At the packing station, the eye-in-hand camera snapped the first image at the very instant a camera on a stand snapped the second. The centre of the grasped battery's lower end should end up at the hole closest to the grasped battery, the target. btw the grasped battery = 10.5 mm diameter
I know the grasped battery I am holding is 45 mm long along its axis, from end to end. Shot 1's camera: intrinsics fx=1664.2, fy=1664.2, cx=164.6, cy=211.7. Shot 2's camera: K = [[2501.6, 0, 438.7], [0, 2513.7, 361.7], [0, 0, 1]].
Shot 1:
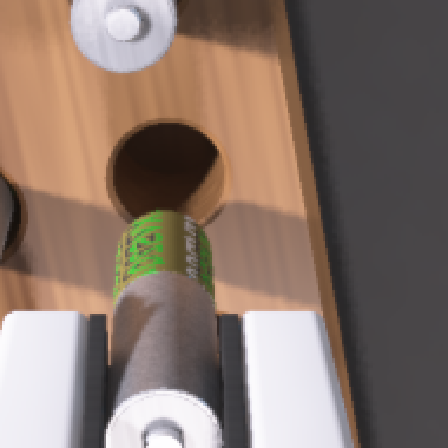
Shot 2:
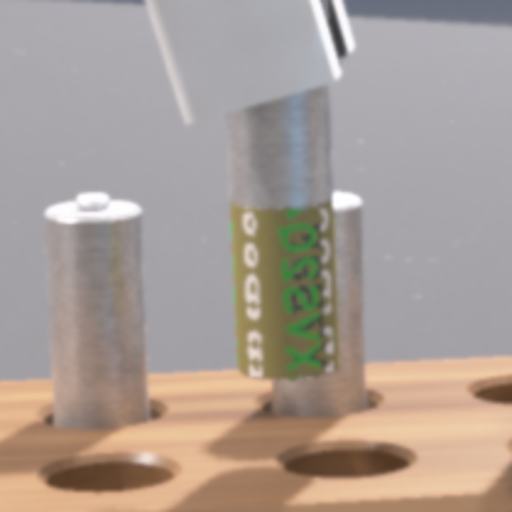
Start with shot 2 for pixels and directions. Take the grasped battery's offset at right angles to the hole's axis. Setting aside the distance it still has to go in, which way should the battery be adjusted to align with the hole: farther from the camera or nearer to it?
Nearer
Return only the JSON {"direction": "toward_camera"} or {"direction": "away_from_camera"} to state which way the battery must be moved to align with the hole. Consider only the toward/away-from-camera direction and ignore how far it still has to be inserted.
{"direction": "toward_camera"}
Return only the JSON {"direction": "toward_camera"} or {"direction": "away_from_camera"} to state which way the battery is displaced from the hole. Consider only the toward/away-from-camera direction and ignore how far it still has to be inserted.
{"direction": "away_from_camera"}
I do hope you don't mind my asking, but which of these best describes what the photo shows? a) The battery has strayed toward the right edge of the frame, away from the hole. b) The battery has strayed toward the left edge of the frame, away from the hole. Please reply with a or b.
b
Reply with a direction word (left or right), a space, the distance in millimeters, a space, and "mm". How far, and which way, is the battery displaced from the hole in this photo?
left 5.6 mm
